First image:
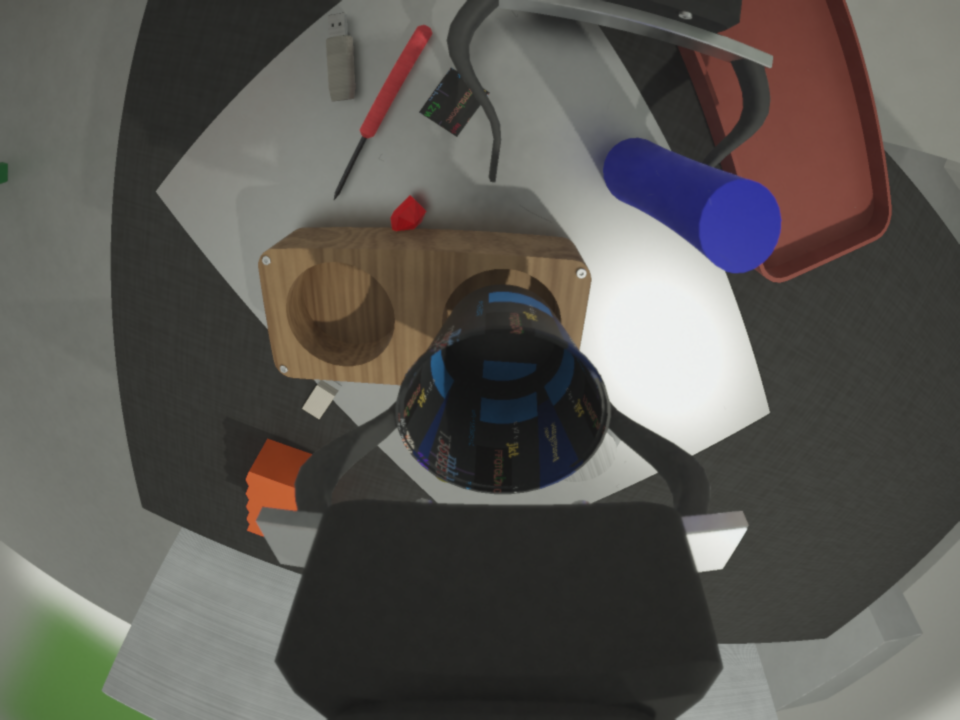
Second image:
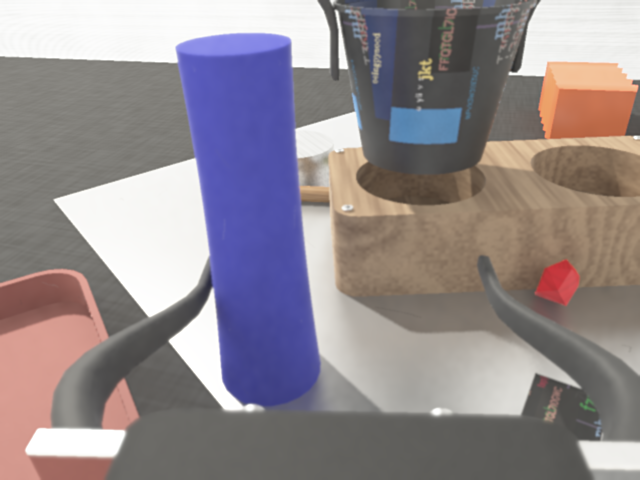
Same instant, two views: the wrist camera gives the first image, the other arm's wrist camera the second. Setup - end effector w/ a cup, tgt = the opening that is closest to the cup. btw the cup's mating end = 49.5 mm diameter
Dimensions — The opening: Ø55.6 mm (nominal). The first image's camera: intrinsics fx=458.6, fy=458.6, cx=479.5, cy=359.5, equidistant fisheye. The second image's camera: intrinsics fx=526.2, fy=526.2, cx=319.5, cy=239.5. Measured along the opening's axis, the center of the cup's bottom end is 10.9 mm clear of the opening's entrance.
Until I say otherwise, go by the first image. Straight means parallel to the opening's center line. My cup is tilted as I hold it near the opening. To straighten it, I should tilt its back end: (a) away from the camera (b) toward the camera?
b
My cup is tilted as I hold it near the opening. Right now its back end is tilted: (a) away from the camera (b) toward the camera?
a
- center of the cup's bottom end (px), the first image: (502, 335)
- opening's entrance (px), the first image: (501, 325)
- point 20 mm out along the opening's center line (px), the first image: (502, 346)
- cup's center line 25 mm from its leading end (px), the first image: (502, 367)
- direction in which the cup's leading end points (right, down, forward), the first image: [0.04, -0.54, 0.84]
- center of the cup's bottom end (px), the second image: (421, 152)
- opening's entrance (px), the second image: (419, 176)
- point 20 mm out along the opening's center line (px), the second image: (422, 131)
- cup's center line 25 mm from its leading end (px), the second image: (425, 93)
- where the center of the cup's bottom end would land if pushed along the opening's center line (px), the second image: (419, 176)
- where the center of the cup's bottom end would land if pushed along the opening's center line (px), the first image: (501, 324)
